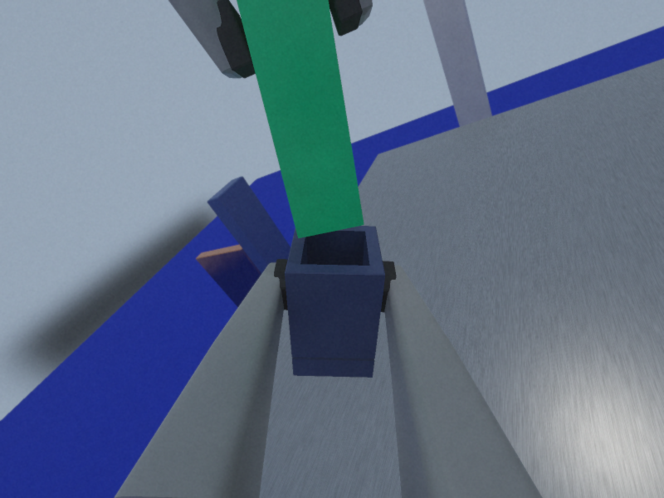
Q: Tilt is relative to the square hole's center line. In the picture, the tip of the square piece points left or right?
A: right
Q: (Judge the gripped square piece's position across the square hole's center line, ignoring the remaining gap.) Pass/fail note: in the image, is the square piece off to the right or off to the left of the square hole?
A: Off to the left
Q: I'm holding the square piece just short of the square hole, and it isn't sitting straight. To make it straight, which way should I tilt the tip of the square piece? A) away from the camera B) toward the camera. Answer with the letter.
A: A
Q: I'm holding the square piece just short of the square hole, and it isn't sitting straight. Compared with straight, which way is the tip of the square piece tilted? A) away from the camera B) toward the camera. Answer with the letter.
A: B
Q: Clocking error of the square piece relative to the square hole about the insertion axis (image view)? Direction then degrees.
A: CCW 5.5 deg
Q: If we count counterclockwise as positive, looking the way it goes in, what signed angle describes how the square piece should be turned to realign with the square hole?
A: -5.5°
